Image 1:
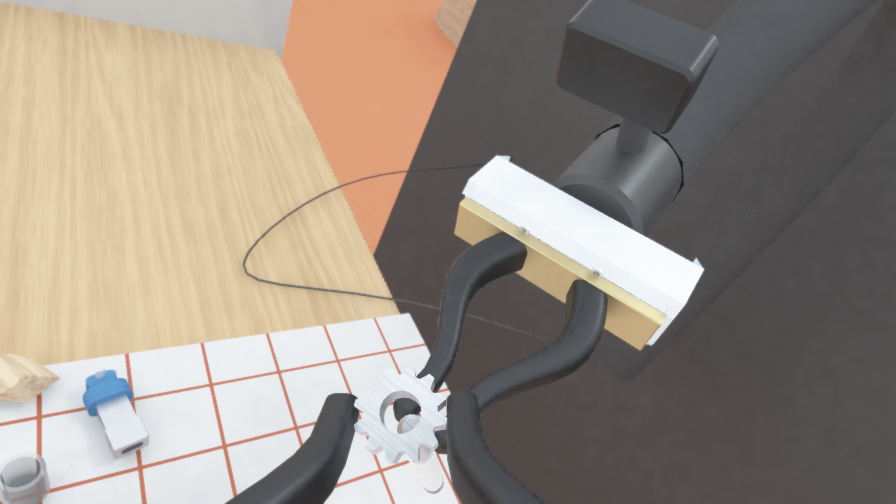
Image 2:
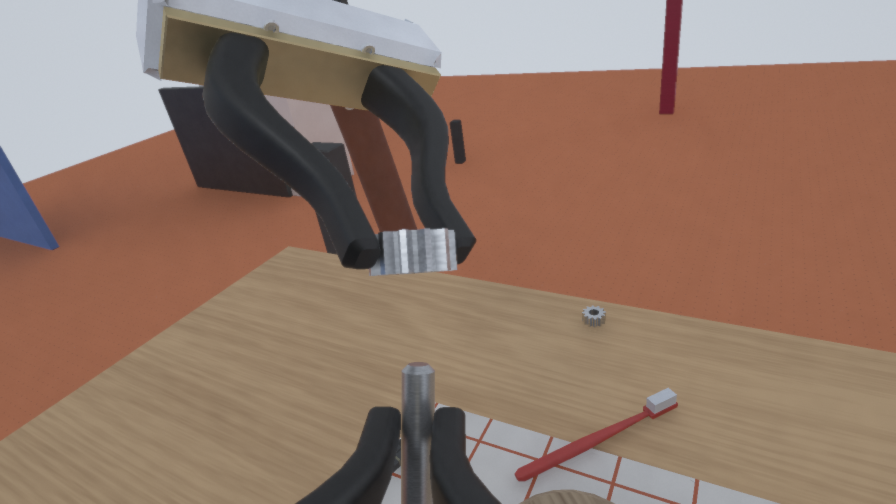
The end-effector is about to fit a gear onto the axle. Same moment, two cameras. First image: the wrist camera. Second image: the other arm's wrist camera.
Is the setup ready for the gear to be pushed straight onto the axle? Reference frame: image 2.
Not yet. Swing the gear's rear end 4 degrees right and 3 degrees closer to the camera, pivoting on its leading end. Move the gear 1 mm right and 2 mm closer to the camera. Then slide it straight on.
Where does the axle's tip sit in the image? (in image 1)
(410, 427)
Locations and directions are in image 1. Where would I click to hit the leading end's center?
(403, 417)
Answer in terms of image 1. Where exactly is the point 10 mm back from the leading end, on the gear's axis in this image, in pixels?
(400, 411)
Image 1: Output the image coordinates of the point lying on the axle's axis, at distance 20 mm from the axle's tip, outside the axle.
(404, 411)
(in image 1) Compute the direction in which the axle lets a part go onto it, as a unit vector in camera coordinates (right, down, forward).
[0.02, 0.50, 0.87]
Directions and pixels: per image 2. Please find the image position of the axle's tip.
(418, 364)
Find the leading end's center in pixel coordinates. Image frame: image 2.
(413, 273)
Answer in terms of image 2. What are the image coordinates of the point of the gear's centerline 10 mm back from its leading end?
(410, 234)
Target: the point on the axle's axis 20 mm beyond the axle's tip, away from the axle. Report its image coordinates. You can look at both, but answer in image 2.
(418, 285)
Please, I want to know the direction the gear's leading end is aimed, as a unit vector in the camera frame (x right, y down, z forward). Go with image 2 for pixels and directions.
[0.07, 1.00, -0.04]
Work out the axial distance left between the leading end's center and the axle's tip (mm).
23 mm
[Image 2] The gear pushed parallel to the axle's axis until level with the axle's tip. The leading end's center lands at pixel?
(412, 362)
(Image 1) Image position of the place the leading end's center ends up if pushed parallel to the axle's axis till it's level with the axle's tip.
(411, 435)
